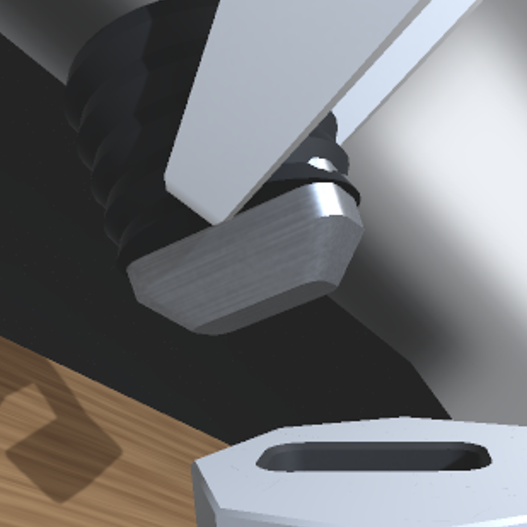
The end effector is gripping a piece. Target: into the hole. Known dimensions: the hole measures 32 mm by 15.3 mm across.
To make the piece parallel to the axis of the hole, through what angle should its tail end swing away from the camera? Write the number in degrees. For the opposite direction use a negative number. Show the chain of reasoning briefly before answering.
If it were straight, the piece would be seen about 87° from end-on
It's seen about 103° from end-on
Its tail end leans 103 - 87 = 16° farther from the camera, so its leading end points closer to the camera
Final answer: -16

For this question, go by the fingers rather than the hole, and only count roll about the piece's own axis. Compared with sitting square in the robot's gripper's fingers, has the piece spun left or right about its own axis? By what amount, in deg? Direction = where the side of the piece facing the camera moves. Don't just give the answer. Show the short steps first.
Across its leading end, its midline runs from (203, 334) to (331, 283)
Square in the fingers, that would run from (198, 332) to (334, 285)
So it's rolled about 9° left
Final answer: 9° left

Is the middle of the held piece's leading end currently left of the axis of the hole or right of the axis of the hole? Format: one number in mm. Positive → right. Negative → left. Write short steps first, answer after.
Leading end at (265, 309), hole at (375, 455)
Gap along the axis ≈ 21.1 mm
Pushed straight in, it lands at (275, 458)
Its miss has a component of 100.0 px left
Scale that way ≈ 6.83 px/mm
Offset = 100.0 / 6.83 = 14.6 mm
Final answer: -14.6

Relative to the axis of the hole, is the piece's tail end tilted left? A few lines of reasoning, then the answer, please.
Leading end at (265, 309)
30 mm back along its center line: (194, 91)
If it were straight, that would be at (249, 58)
The difference has a component of 64.3 px left
At about 7.96 px/mm, that's 64.3 / 7.96 = 8.1 mm
Its tail end leans asin(8.1 / 30) = 16° that way, so its leading end points right
Final answer: yes

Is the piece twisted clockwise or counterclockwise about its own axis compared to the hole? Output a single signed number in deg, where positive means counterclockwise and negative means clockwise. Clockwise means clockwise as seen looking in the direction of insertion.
-13

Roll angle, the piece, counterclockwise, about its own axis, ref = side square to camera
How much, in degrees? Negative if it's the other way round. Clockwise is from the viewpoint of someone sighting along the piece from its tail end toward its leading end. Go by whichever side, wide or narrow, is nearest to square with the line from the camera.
-22

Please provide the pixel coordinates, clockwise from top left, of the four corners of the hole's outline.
(276, 443), (477, 442), (488, 468), (257, 470)

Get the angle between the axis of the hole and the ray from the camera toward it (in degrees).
75
